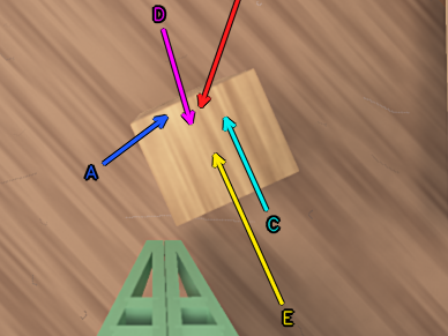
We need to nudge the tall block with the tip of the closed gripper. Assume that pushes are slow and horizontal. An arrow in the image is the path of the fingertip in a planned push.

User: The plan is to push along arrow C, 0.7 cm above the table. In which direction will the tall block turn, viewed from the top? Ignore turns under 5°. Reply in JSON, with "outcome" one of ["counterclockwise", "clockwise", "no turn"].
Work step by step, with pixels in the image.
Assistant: The push goes from [266, 209] to [225, 118].
In the image, it goes mostly up.
The center of mass is at [198, 134]. Projected to the push's height, it's at [190, 128].
The push's line passes right of the center of mass.
Pushing up, right of the center of mass, turns it counterclockwise.
Answer: {"outcome": "counterclockwise"}
